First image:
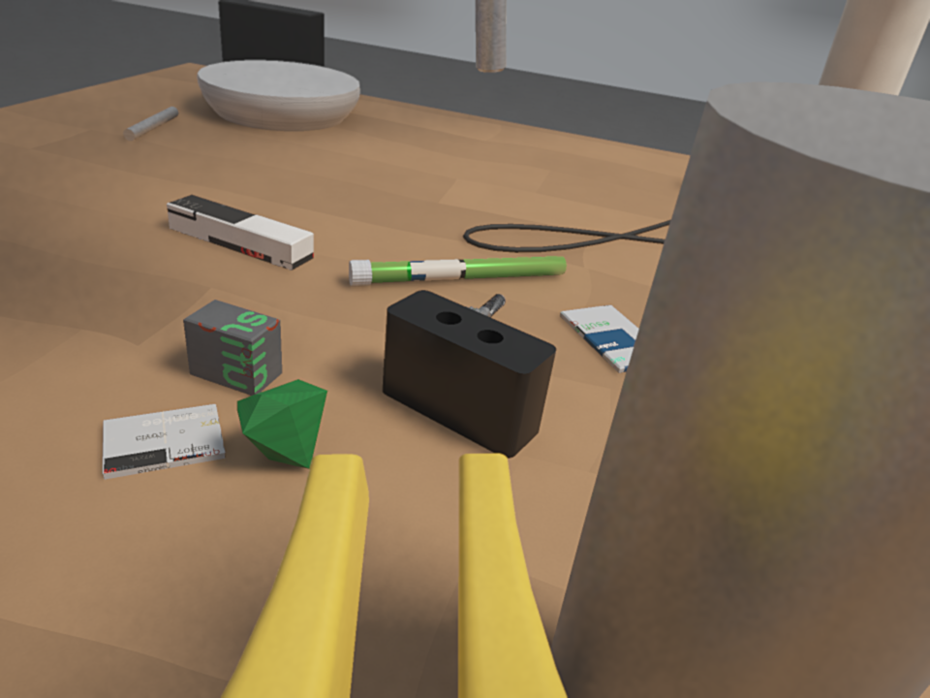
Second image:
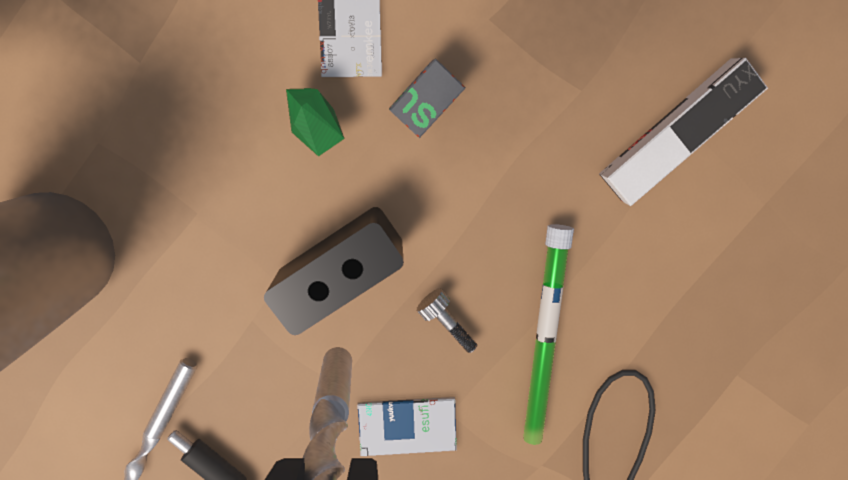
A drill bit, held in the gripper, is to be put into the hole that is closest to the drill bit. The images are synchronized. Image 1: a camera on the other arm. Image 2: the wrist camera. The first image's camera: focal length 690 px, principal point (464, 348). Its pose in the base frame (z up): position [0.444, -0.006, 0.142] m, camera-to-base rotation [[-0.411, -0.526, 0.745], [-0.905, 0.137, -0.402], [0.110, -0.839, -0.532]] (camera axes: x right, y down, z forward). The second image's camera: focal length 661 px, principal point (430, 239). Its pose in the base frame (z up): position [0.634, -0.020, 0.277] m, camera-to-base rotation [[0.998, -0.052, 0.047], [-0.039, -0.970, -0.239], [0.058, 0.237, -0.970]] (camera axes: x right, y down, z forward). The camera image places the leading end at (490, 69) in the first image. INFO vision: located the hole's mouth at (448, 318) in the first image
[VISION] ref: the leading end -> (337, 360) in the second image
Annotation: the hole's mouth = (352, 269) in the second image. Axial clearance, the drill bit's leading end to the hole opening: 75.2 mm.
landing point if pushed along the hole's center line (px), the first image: (460, 316)
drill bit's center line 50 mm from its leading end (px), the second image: (327, 434)
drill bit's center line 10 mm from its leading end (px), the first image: (490, 28)
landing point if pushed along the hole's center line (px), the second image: (353, 279)
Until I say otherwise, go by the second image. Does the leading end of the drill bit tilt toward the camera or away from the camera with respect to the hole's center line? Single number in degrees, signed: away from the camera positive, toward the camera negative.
7
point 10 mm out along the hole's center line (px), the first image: (452, 290)
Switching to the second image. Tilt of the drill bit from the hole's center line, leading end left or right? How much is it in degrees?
left, 1 degree
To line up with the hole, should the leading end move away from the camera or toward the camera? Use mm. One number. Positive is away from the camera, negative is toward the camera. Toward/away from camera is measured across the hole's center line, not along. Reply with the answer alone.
-4
